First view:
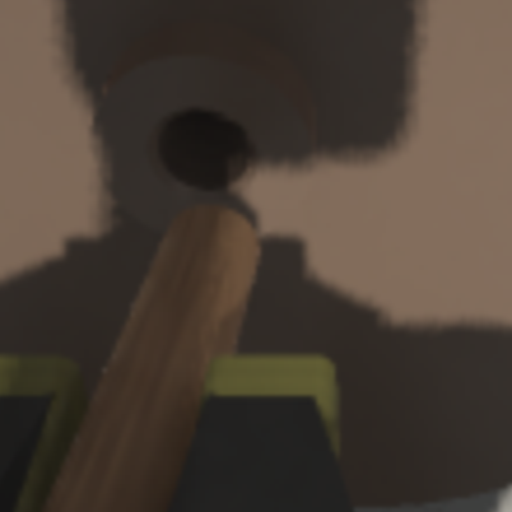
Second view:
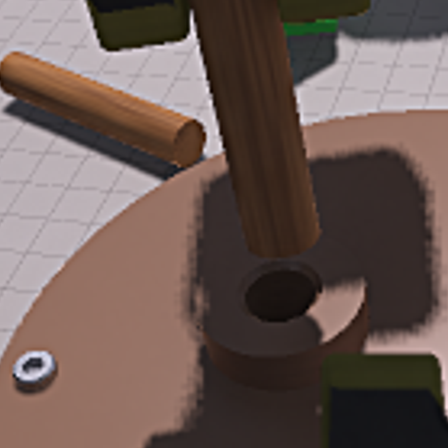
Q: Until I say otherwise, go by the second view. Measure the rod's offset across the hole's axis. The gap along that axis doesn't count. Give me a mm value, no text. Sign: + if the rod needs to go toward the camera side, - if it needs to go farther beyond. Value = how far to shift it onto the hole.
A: -3.0

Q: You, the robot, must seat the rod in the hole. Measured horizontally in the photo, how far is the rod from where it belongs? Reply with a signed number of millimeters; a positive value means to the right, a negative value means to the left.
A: +1.9 mm

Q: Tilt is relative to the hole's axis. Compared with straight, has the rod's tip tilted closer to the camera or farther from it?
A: Closer to the camera.
